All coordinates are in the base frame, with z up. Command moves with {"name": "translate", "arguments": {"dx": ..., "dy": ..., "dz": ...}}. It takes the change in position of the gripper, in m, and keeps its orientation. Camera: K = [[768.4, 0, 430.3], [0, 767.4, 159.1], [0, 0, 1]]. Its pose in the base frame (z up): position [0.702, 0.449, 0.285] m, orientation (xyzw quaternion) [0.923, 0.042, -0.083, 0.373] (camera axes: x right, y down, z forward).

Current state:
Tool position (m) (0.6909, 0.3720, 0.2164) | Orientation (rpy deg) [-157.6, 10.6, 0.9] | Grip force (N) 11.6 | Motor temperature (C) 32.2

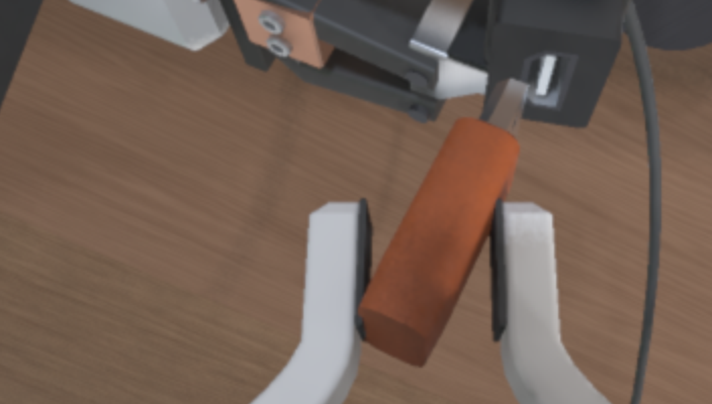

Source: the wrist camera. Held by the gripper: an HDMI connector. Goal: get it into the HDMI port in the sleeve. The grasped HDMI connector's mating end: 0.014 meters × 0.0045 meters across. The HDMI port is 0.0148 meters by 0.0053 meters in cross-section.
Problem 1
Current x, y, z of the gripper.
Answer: (0.6909, 0.3720, 0.2164)
